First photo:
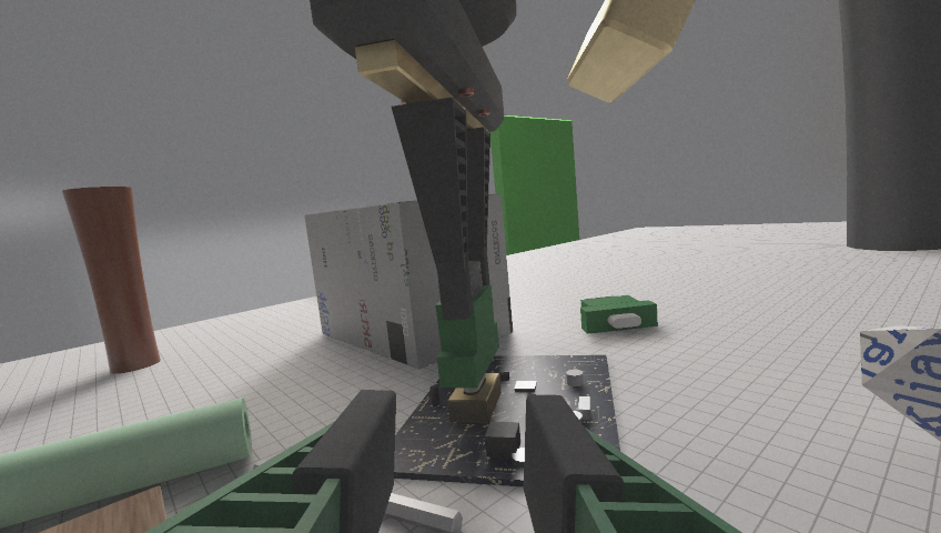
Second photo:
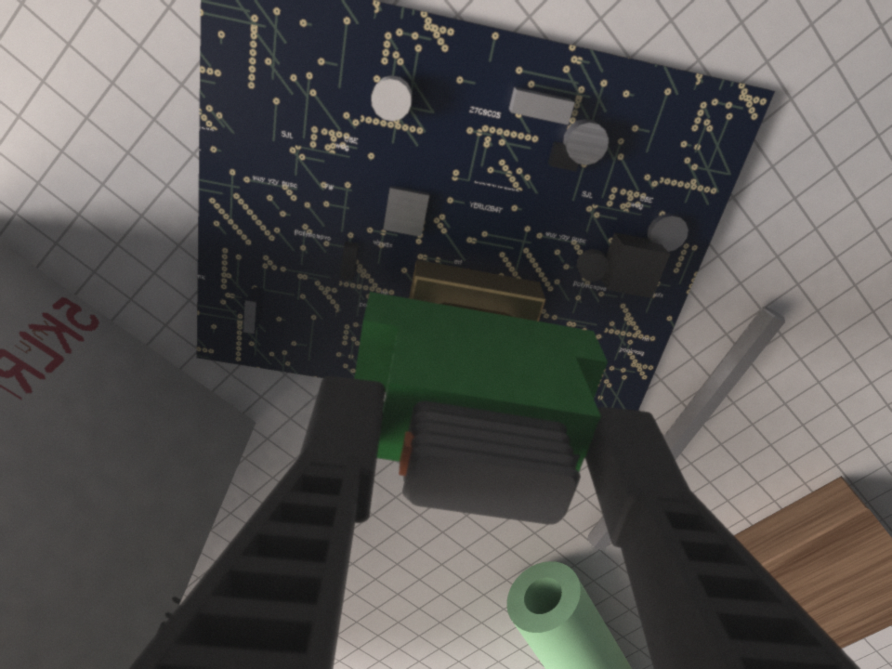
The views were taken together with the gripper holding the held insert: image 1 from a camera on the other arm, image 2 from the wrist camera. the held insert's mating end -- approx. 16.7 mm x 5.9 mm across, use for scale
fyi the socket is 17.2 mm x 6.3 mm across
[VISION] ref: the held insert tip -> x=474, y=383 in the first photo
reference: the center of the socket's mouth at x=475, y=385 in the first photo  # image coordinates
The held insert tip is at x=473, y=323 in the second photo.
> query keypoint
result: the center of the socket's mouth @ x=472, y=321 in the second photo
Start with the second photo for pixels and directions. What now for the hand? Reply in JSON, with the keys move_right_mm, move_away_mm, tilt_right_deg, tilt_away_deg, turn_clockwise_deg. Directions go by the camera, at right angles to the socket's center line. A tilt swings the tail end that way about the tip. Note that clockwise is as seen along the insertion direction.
{"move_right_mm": -0.2, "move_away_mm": 0.0, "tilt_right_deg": 0, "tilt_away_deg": 0, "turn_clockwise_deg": 0}

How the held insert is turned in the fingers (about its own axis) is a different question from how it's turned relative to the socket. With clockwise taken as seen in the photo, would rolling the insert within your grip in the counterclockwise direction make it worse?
No

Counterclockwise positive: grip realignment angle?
+3°
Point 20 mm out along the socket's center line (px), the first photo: x=469, y=335
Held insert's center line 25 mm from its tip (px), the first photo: x=468, y=320
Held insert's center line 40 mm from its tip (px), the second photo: x=488, y=459
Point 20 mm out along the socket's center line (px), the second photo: x=478, y=377
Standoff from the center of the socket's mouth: 0.8 mm
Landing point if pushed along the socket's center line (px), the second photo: x=473, y=321
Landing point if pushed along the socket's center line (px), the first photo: x=475, y=385
